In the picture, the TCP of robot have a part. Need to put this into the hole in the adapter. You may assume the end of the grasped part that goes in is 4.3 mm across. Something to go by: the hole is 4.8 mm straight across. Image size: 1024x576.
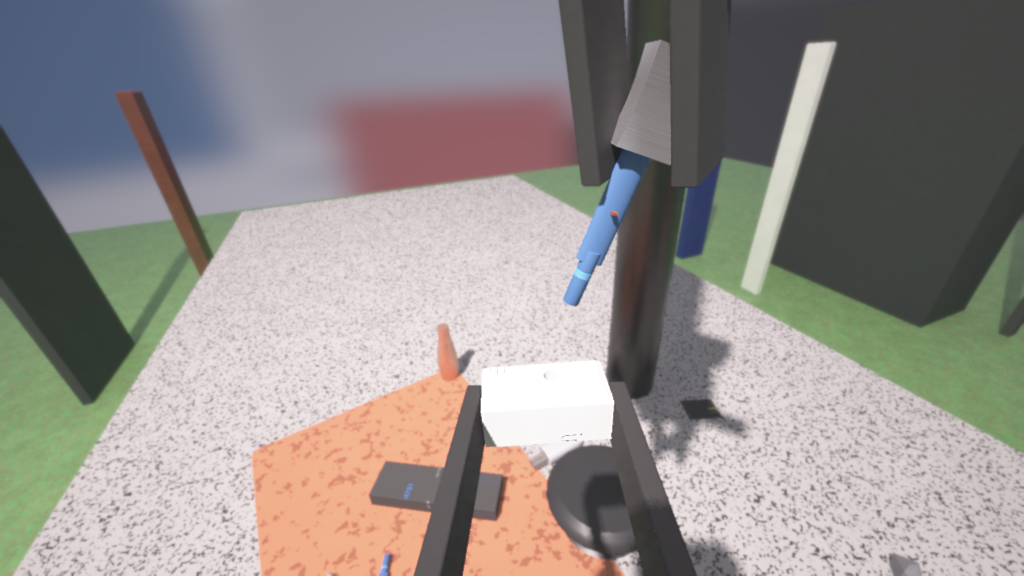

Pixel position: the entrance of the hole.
(551, 375)
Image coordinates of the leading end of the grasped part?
(570, 301)
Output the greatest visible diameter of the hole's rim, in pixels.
17
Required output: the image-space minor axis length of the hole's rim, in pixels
11
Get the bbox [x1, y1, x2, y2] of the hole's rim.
[542, 369, 559, 381]
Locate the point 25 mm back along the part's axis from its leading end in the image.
(611, 211)
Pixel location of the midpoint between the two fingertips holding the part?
(650, 173)
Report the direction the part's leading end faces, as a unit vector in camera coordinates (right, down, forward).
[-0.31, 0.85, 0.43]
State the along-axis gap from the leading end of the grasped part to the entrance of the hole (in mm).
24.8
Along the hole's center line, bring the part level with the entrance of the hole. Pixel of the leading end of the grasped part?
(569, 375)
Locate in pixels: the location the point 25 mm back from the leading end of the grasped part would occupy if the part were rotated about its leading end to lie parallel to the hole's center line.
(572, 207)
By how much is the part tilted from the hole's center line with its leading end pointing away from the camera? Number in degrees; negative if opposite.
-4.5
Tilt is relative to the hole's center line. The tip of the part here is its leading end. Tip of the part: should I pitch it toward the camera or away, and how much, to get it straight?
Away, 4.5°
